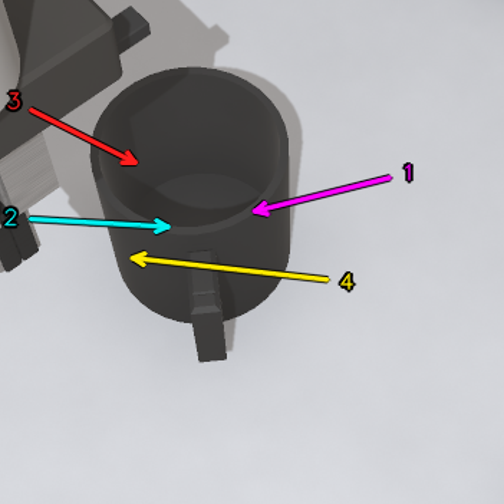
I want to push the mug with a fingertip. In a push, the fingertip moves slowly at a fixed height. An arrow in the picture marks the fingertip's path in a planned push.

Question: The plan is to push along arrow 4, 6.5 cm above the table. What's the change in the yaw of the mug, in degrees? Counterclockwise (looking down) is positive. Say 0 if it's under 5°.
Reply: -32
